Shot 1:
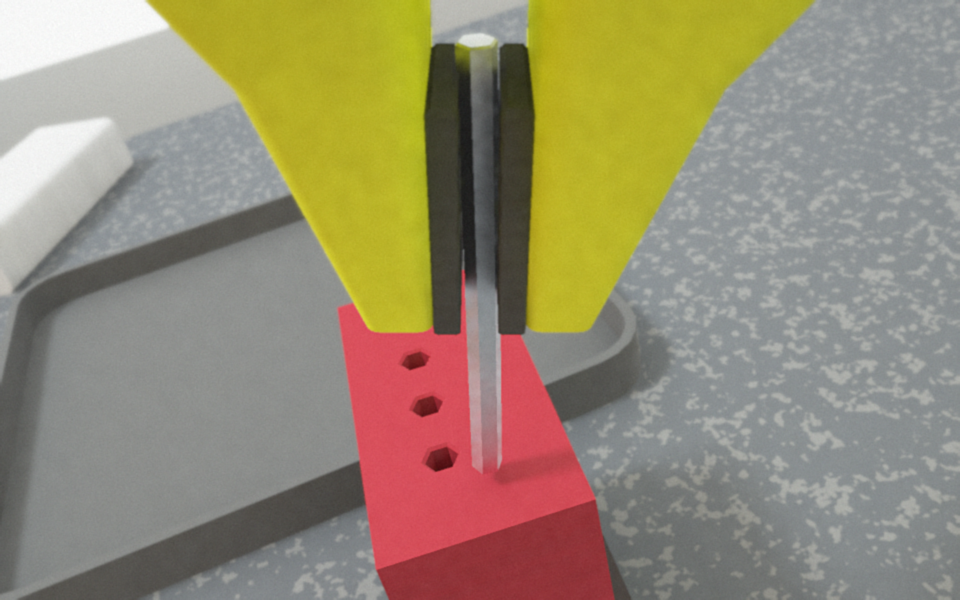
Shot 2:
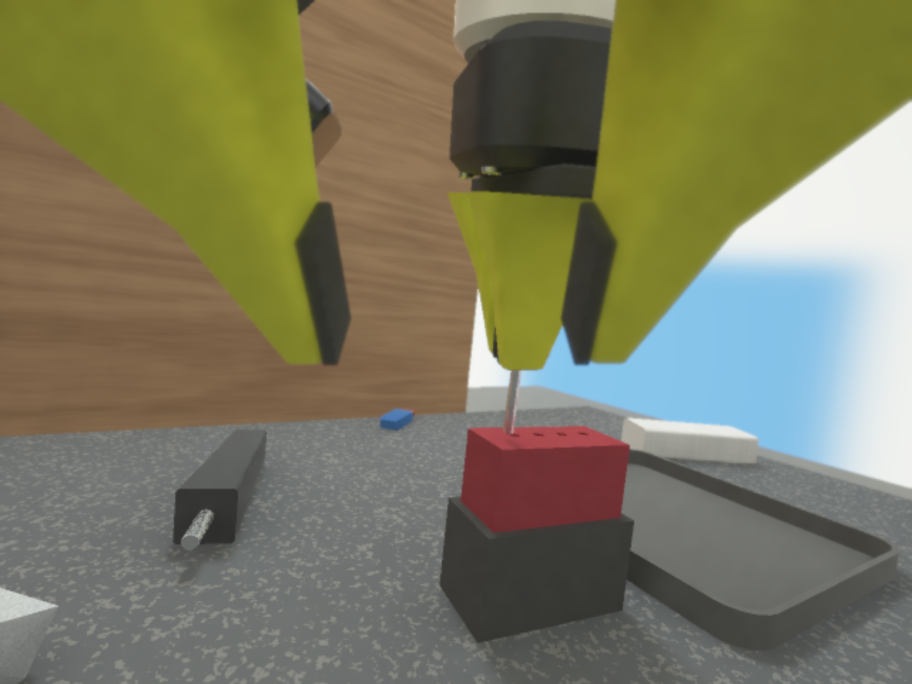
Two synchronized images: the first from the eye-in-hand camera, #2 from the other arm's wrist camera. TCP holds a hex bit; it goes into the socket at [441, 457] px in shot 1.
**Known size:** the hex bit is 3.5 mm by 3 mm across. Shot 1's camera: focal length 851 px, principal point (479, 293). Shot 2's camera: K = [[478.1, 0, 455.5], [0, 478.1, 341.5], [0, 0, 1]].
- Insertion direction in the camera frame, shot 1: [0.20, 0.80, 0.56]
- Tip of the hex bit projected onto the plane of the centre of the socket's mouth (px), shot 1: (490, 478)

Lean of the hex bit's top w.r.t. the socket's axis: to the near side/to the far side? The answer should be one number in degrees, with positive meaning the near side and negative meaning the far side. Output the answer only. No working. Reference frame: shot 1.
+4.8

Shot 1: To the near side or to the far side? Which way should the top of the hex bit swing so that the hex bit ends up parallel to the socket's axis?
Far side
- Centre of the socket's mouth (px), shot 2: (514, 435)

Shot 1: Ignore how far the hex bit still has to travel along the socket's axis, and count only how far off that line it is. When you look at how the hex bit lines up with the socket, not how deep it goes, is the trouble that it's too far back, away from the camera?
No
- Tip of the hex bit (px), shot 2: (508, 432)
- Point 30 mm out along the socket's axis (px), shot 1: (373, 248)
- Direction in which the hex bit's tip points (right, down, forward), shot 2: [-0.09, 0.96, 0.26]
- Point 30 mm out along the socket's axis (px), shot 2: (523, 349)
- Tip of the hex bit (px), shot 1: (487, 464)
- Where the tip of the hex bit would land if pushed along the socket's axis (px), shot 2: (507, 439)
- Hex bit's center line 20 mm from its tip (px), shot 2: (515, 376)
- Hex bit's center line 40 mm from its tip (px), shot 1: (479, 145)
